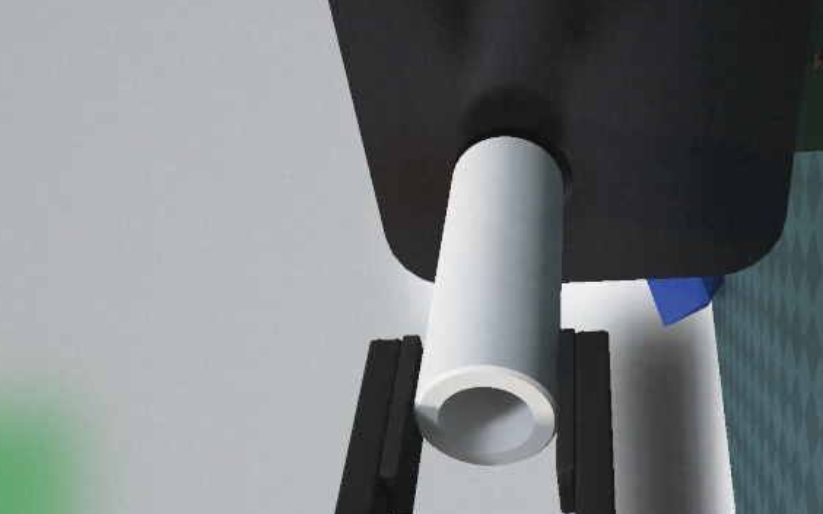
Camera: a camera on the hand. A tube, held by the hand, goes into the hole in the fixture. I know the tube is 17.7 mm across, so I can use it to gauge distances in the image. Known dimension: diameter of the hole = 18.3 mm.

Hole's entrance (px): (512, 180)
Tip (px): (508, 186)
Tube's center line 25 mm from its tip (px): (498, 284)
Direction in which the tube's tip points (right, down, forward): [0.00, -0.71, 0.70]
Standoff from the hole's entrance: 8.1 mm
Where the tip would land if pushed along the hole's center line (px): (510, 159)
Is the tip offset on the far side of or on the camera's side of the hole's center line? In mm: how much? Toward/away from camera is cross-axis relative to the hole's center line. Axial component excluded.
4.0 mm to the camera's side
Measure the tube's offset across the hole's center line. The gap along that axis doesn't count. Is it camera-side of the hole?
Yes.
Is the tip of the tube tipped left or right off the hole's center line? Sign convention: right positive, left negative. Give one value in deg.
0.0
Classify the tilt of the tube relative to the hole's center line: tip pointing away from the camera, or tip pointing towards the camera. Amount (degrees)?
0.0 degrees
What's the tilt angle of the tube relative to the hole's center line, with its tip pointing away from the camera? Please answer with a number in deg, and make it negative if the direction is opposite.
0.0
